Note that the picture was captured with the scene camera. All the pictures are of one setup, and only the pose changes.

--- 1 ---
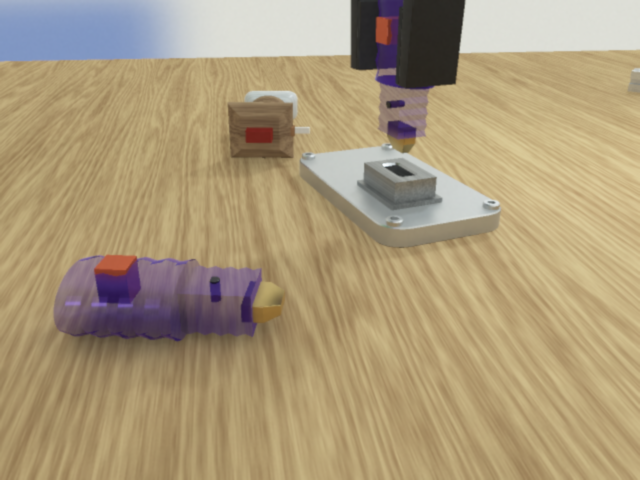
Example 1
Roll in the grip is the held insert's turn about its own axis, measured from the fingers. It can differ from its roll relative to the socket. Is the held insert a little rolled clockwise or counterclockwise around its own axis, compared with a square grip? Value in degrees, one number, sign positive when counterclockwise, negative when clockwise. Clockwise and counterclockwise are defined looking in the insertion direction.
0
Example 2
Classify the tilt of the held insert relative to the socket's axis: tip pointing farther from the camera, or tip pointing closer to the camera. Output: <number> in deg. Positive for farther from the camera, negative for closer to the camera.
0
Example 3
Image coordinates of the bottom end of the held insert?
(400, 150)
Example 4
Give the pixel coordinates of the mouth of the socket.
(399, 169)

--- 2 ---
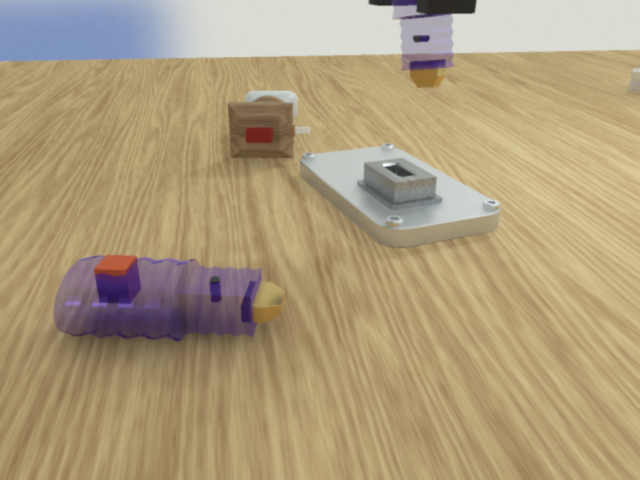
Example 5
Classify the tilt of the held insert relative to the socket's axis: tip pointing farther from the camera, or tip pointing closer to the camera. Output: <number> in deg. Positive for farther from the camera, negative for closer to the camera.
-8
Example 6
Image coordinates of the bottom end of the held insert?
(427, 87)
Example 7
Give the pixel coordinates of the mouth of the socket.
(399, 169)
